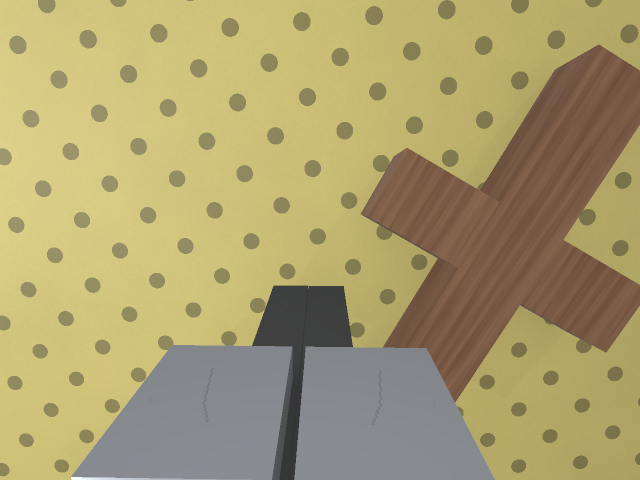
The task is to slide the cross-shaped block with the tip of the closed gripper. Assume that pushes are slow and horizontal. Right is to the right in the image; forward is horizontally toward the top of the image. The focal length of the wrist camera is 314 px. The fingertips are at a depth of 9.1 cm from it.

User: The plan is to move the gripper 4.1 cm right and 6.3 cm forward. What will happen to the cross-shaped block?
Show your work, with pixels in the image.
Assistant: The push goes from [308, 322] to [460, 97].
In the image, it goes mostly up.
The center of mass is at [495, 249].
The push's line passes left of the center of mass.
Pushing up, left of the center of mass, turns it clockwise.
Answer: It slides, and turns clockwise by about 50° (seen from above).
